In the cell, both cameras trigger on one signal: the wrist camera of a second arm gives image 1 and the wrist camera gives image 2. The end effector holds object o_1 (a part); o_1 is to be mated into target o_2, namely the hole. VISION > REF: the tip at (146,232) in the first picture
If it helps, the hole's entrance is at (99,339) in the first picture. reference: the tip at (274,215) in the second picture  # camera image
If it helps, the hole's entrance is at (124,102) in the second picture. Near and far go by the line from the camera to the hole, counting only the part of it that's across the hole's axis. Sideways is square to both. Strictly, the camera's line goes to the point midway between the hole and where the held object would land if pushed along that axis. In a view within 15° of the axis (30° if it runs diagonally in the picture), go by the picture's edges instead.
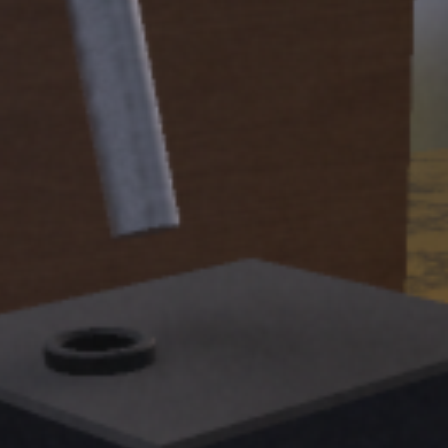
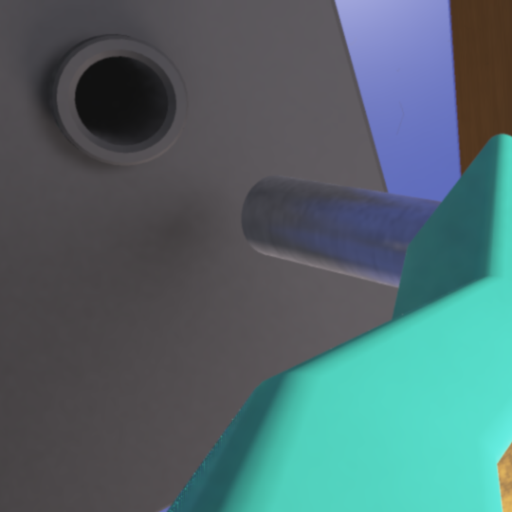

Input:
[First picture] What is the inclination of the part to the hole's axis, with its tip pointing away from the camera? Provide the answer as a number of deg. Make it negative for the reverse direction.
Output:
-17
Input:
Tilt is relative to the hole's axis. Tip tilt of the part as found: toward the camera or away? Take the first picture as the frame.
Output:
As found, the tip is tilted 17° toward the camera.
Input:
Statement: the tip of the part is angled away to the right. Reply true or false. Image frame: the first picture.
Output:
true
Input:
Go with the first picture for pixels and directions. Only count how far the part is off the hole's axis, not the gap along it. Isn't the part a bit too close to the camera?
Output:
No
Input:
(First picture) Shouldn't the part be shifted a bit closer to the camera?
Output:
Yes
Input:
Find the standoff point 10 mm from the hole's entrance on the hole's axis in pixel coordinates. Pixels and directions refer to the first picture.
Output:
(94,261)
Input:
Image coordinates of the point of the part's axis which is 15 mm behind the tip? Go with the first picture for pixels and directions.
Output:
(124,119)
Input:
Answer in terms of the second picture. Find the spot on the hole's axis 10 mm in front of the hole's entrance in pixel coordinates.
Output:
(144,111)
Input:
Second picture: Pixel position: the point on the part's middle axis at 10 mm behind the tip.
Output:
(331,227)
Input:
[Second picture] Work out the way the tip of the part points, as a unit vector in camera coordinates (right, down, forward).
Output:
[-0.79, -0.18, 0.59]
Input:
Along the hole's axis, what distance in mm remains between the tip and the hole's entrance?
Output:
9.9 mm
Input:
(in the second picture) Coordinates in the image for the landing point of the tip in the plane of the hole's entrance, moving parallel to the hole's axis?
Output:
(247,199)
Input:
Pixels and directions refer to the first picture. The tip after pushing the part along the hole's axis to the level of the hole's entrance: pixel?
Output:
(149,304)
